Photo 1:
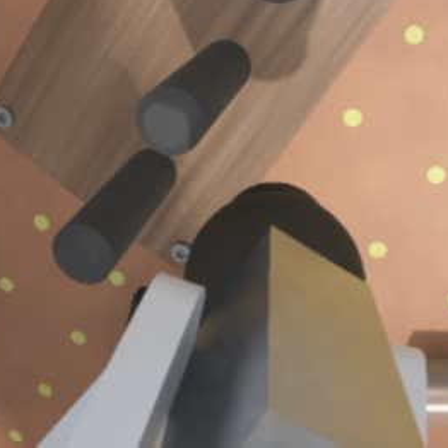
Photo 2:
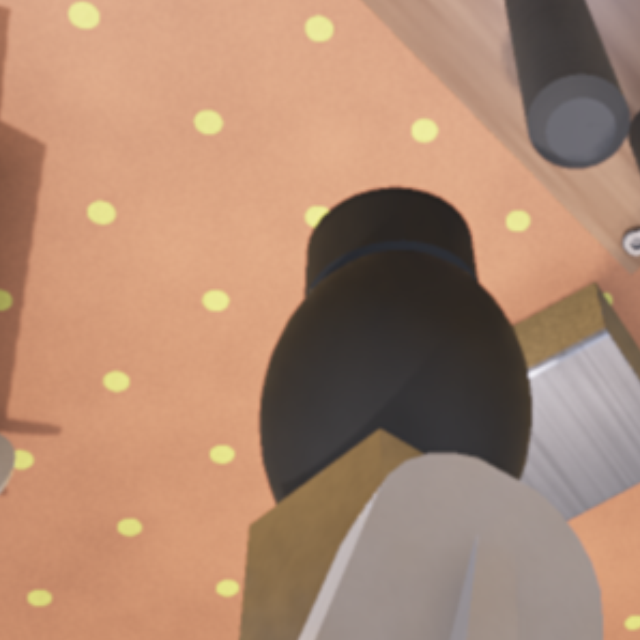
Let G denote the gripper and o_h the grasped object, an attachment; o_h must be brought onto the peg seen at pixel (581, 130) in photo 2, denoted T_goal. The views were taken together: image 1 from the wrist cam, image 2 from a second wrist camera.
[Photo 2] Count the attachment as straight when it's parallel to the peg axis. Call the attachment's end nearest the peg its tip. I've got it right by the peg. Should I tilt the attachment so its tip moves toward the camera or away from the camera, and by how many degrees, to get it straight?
Tip away from the camera, 9°
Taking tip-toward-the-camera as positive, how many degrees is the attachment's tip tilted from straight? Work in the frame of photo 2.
9 degrees
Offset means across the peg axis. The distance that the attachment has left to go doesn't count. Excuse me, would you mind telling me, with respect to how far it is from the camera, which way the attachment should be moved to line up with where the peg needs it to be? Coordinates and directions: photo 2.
Nearer the camera
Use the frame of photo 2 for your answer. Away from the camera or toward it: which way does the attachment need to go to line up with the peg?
toward
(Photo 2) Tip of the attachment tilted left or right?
Left
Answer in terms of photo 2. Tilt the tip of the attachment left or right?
Right
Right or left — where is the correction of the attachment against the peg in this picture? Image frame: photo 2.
Right
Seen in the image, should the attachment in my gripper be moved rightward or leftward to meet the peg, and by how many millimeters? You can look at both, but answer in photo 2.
Rightward, 22 mm
